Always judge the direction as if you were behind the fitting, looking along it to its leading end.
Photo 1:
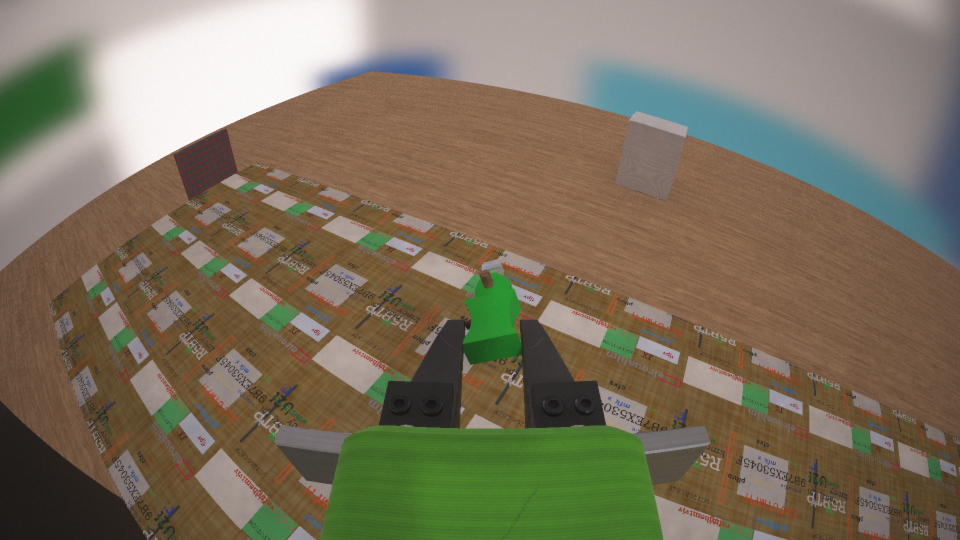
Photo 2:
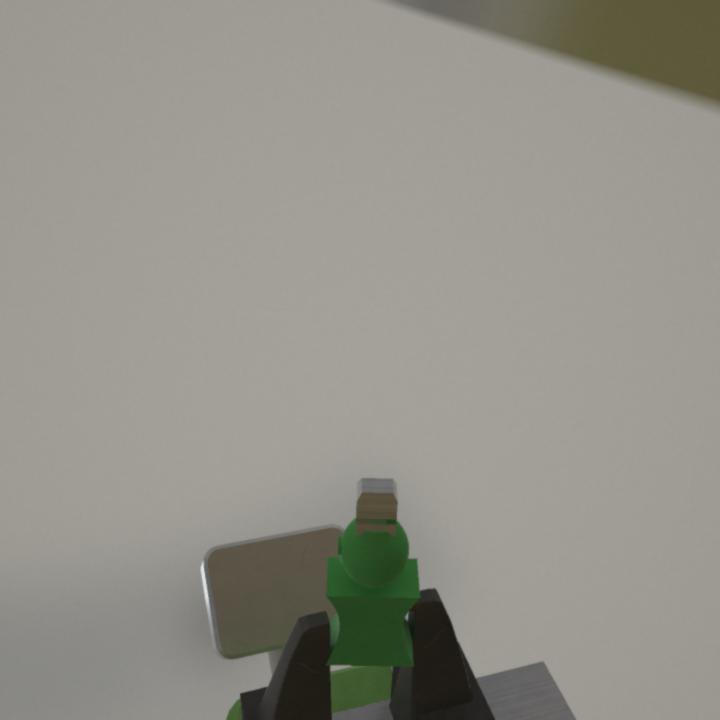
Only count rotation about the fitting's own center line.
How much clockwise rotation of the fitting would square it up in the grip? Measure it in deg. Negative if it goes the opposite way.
17
